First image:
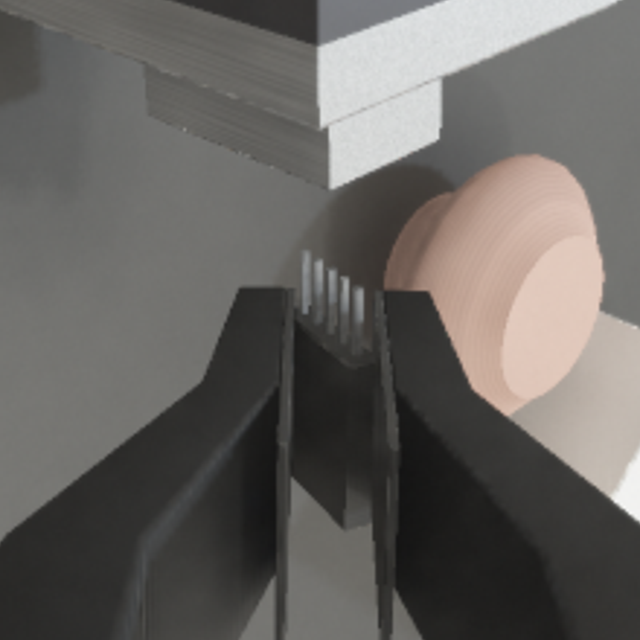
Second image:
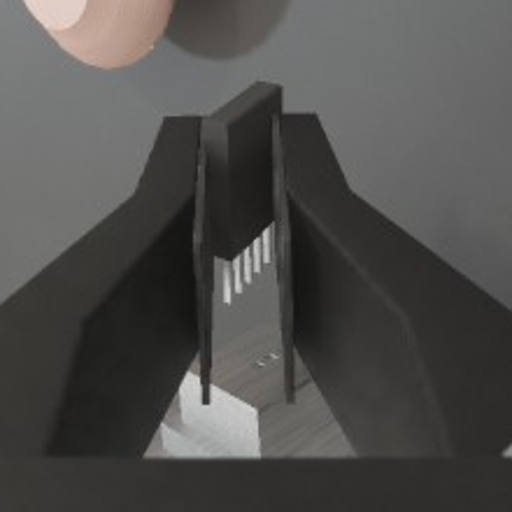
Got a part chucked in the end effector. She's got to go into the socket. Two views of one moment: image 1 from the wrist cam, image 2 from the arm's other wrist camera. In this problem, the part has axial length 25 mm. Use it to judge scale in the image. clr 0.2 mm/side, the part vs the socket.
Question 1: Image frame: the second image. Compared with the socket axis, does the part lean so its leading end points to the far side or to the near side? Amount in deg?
6.7 deg to the far side

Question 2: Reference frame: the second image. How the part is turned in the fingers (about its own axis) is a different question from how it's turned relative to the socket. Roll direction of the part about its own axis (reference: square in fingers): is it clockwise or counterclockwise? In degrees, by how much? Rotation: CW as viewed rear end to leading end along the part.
29.7 deg clockwise

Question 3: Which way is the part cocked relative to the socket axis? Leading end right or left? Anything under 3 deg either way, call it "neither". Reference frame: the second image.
neither

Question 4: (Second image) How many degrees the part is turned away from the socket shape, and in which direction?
16.3° counterclockwise

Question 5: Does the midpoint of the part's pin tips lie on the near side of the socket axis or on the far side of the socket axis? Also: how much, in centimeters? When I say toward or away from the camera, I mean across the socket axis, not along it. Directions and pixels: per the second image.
0.49 cm to the near side

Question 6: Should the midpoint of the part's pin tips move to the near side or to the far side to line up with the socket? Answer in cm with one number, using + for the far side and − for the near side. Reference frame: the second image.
0.49
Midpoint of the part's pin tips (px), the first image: (330, 268)
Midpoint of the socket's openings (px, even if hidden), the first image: (288, 129)
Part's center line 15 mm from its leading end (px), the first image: (327, 408)
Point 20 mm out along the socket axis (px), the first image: (293, 309)
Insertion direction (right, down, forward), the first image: [-0.04, -0.92, -0.39]
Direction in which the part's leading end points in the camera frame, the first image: [0.00, -0.96, -0.28]
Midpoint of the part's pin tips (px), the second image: (249, 280)
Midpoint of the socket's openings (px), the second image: (284, 350)
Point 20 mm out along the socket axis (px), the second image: (274, 208)
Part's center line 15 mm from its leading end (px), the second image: (245, 173)
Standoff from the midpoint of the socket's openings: 1.25 cm
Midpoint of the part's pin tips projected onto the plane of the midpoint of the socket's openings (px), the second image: (255, 371)
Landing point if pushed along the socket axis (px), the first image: (329, 150)
